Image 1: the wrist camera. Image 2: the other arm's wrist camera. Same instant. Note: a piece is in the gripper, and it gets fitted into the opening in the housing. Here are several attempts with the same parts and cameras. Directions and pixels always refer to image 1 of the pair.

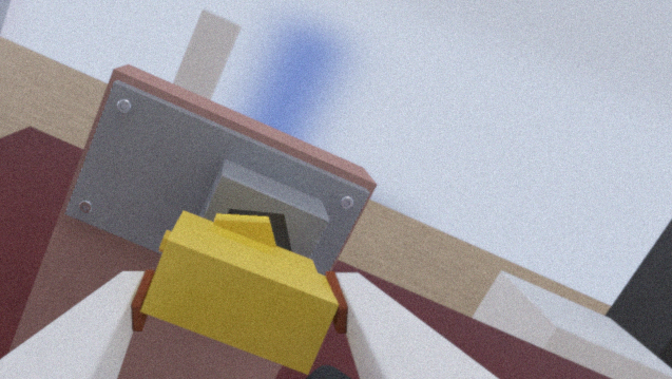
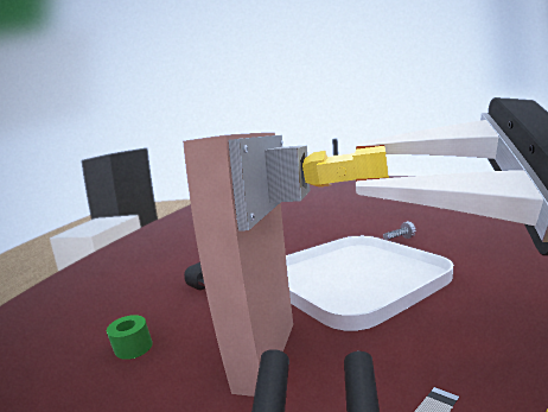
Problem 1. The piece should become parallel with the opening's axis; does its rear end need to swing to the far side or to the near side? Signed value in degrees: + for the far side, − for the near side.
6
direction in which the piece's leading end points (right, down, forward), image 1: [0.03, -0.17, 0.99]

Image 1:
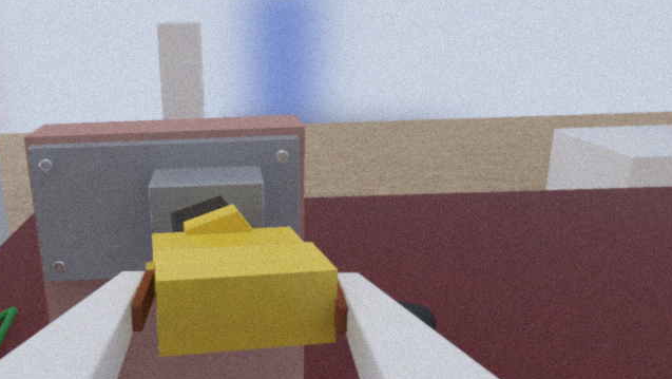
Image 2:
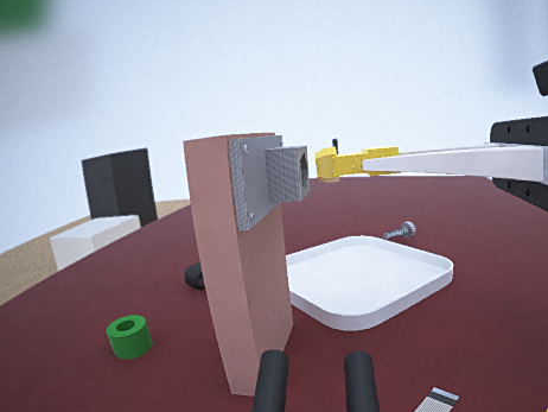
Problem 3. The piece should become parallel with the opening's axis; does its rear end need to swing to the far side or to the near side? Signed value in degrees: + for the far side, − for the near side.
4
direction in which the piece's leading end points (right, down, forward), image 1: [-0.15, -0.22, 0.96]

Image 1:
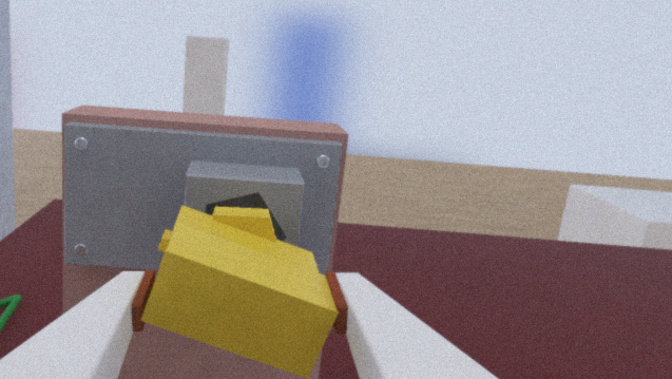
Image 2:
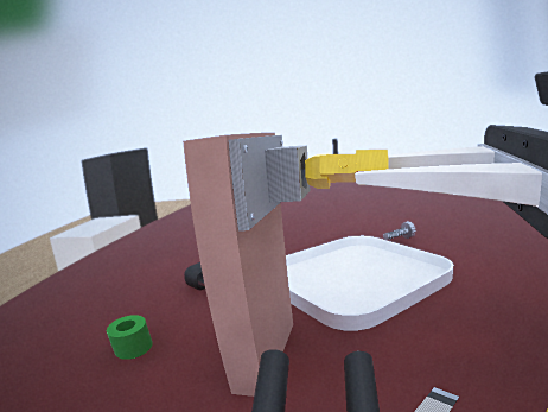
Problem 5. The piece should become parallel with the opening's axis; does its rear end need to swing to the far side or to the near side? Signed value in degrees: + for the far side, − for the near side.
0
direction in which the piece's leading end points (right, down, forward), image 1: [0.03, -0.26, 0.97]

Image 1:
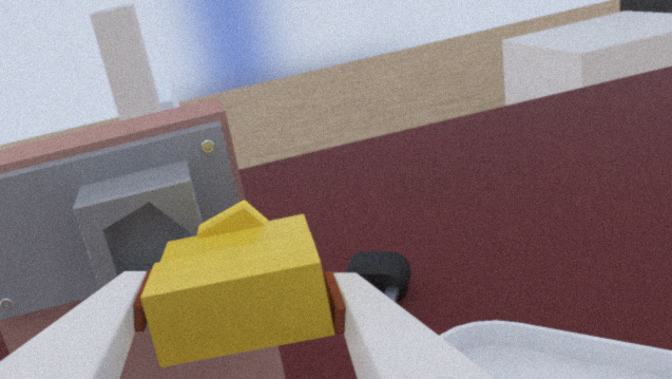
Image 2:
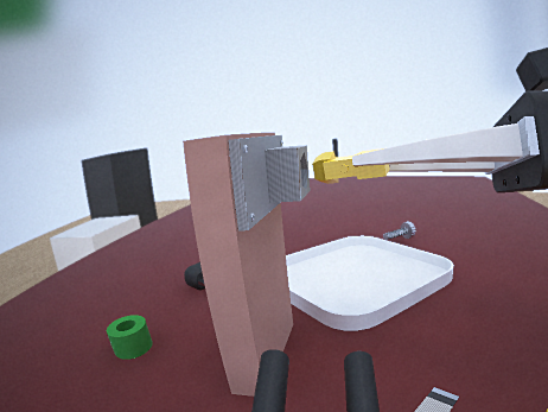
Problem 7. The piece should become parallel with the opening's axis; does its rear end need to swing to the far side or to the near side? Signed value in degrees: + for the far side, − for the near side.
5
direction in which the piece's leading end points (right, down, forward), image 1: [0.03, -0.26, 0.97]
